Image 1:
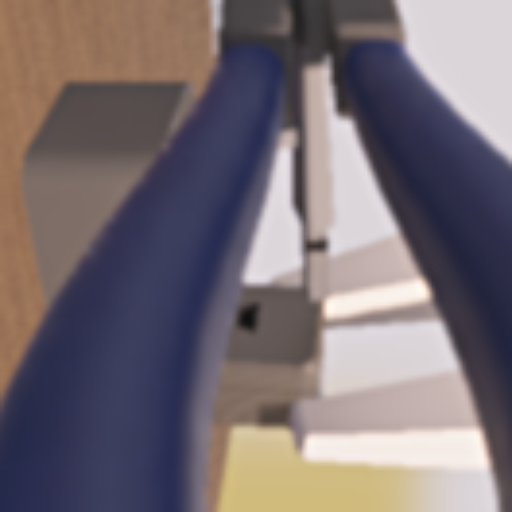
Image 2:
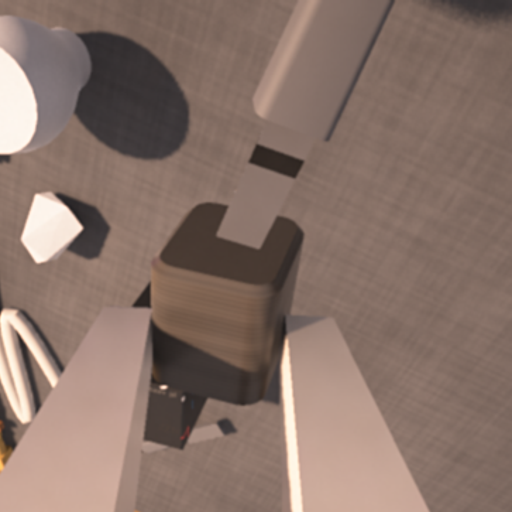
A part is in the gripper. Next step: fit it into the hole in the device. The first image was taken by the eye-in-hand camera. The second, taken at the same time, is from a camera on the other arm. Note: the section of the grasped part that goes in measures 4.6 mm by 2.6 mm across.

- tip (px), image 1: [315, 292]
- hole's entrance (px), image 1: [247, 316]
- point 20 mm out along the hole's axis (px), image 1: [239, 225]
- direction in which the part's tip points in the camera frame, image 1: [0.04, 0.89, 0.46]
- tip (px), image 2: [236, 235]
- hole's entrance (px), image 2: [244, 233]
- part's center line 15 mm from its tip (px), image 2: [306, 87]
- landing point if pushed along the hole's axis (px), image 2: [232, 277]
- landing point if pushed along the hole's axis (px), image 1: [315, 312]

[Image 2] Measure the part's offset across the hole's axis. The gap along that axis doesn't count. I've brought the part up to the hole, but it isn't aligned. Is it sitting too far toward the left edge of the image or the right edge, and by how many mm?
The left edge, 0.8 mm

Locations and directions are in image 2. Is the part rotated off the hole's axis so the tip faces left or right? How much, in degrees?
17.8° left

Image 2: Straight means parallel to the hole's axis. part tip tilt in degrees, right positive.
-17.8

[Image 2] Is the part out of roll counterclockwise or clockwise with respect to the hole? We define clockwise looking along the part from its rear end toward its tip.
counterclockwise

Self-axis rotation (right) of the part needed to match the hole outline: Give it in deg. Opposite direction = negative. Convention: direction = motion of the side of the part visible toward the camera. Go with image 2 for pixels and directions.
-21.1

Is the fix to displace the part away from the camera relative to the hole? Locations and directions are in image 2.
Yes

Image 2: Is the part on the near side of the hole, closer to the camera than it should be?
Yes

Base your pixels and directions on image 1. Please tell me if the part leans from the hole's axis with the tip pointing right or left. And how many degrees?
0.4° right

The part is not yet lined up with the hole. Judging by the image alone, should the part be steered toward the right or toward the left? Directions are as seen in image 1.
Toward the left
